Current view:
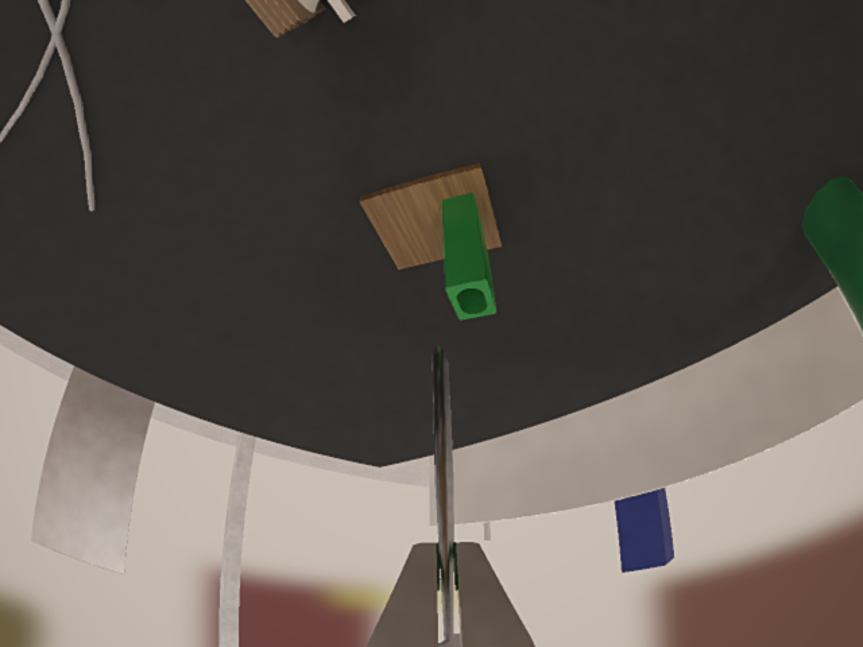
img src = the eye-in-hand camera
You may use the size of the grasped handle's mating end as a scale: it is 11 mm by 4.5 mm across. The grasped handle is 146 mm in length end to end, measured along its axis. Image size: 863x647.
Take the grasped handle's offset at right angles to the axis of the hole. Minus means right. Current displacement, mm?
14.4 mm
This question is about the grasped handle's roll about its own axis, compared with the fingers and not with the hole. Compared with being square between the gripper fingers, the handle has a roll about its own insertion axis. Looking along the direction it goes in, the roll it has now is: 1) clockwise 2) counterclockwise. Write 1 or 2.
2
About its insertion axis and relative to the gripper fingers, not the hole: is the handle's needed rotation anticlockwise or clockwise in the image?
clockwise
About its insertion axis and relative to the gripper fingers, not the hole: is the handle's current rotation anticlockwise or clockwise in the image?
anticlockwise
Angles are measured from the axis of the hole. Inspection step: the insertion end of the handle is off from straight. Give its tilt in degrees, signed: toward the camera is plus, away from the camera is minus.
-2.6°
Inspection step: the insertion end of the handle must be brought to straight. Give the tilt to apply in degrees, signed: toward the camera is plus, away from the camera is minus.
2.6°
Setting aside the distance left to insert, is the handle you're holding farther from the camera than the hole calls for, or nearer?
Farther
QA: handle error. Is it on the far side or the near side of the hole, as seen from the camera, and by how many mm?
Far side, 6.9 mm
